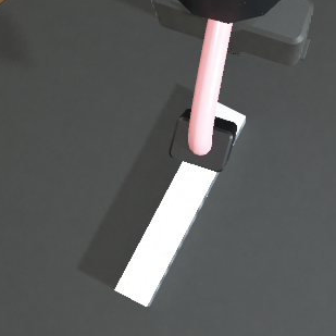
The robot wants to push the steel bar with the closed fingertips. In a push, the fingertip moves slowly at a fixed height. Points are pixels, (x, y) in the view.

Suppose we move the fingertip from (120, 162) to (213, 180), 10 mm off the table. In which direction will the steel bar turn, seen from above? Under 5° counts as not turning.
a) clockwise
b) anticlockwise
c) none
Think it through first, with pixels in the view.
In the view, it goes mostly right.
The center of mass is at (182, 202).
The push's line passes above the center of mass.
Pushing right, above the center of mass, turns it clockwise.
Answer: a
